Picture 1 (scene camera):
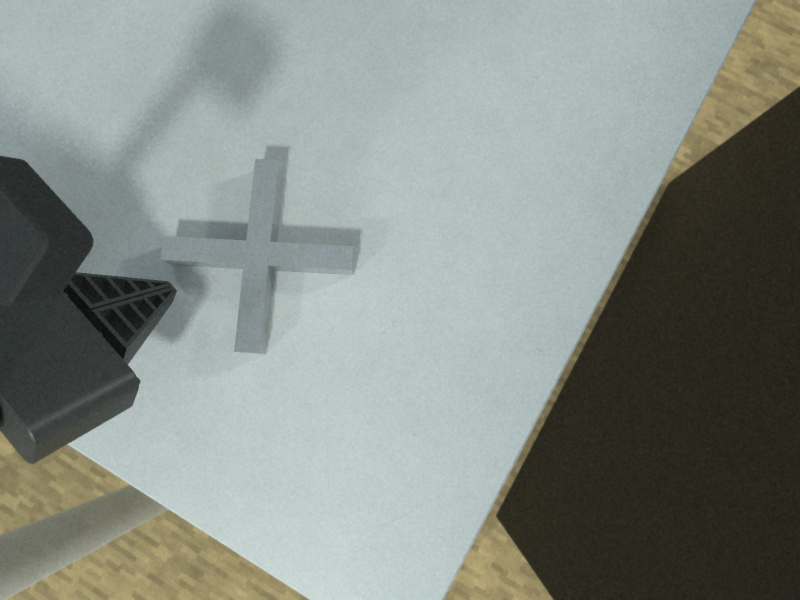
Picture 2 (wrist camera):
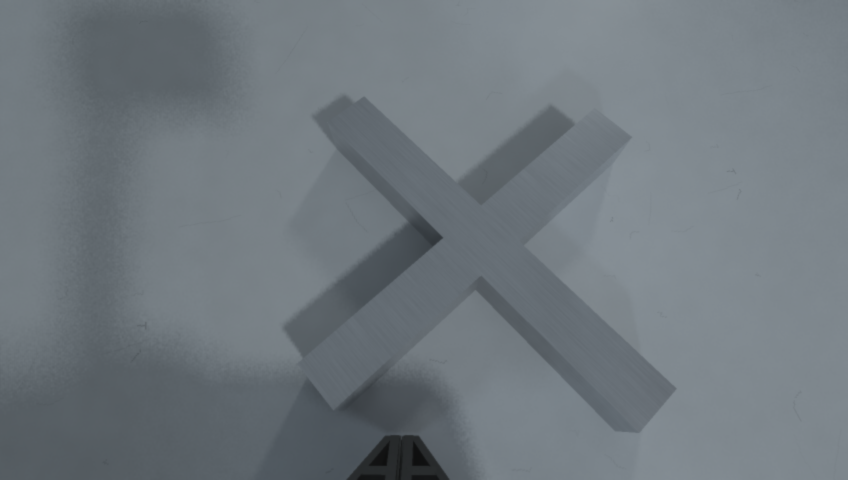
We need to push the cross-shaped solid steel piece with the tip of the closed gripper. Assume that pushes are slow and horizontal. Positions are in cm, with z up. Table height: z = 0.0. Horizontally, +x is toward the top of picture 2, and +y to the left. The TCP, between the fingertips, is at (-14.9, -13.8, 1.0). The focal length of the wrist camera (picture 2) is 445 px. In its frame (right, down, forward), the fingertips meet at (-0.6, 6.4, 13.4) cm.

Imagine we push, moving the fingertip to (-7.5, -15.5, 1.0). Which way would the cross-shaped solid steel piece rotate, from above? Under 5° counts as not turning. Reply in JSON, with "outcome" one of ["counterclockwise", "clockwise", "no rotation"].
{"outcome": "clockwise"}
